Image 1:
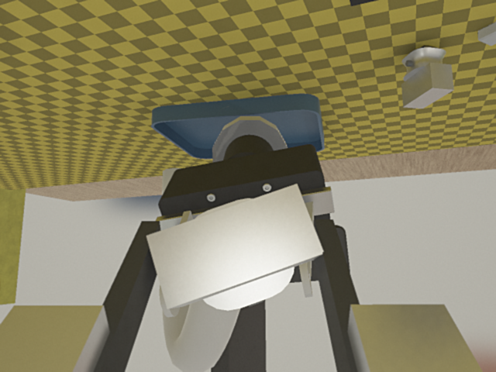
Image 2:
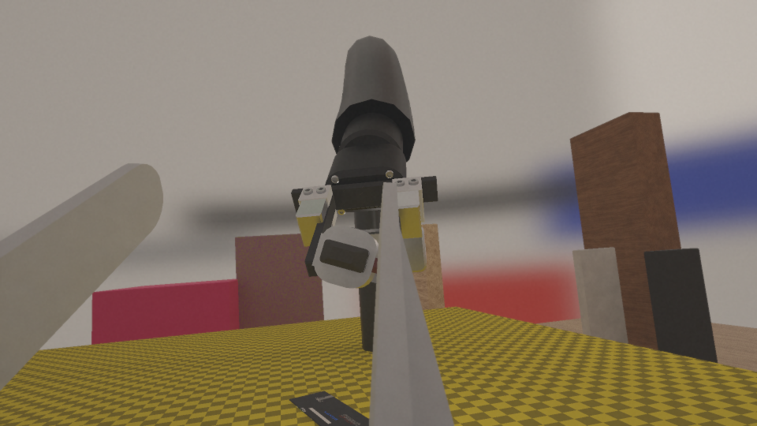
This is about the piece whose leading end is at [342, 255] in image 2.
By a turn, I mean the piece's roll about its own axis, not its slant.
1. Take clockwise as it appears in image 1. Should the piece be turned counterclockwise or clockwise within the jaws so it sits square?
clockwise

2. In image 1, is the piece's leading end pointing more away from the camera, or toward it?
away

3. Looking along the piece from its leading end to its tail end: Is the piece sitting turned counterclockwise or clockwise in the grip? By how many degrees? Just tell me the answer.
19 degrees clockwise
